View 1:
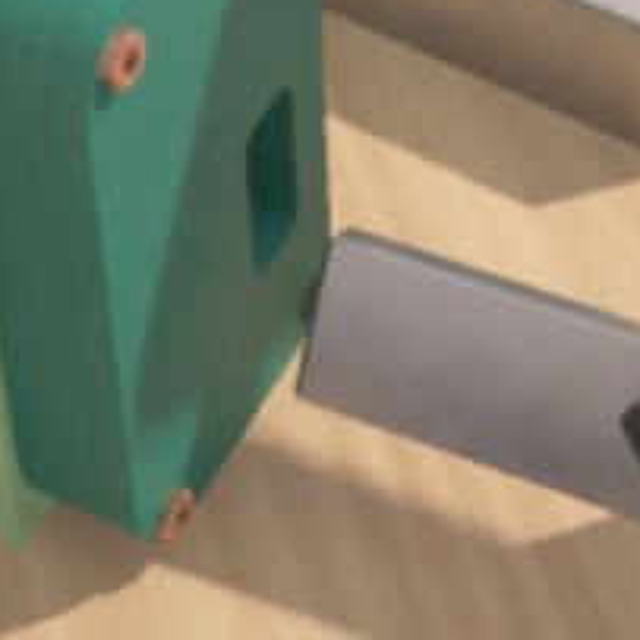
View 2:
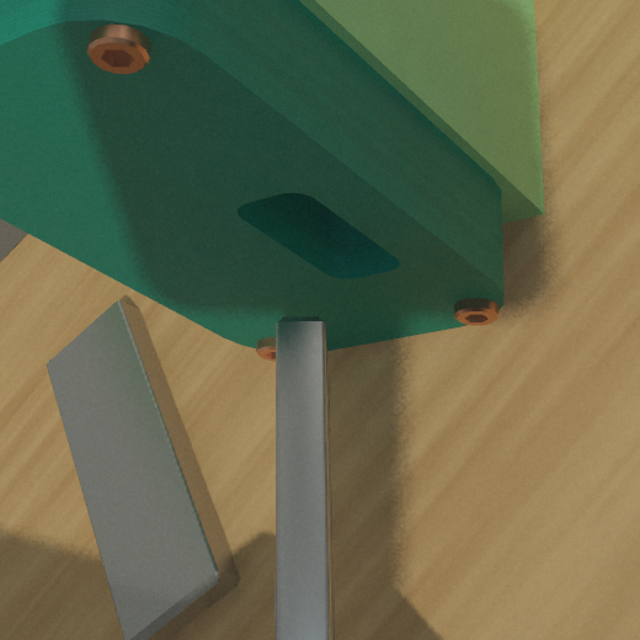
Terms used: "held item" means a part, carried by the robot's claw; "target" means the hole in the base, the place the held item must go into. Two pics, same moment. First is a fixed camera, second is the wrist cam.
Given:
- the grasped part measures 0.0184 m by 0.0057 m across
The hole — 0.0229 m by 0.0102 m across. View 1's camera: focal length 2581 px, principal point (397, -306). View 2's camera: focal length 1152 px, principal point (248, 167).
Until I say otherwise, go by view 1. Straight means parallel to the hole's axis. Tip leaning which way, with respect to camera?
Toward the camera.

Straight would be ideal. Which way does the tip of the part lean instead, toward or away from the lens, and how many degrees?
Toward the lens, 3°

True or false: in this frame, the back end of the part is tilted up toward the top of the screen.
True

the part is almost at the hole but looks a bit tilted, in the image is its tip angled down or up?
its tip is angled down.

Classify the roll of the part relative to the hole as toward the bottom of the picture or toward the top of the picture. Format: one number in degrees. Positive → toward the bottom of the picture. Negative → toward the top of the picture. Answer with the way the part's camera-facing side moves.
-32
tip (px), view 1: (316, 310)
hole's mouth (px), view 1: (272, 183)
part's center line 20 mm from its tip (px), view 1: (492, 370)
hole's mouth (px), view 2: (321, 239)
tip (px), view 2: (303, 343)
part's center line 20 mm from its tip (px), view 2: (305, 509)
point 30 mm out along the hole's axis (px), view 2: (306, 496)
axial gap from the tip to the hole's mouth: 9.0 mm
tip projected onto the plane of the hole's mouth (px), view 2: (307, 275)
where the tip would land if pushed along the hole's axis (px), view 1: (242, 281)
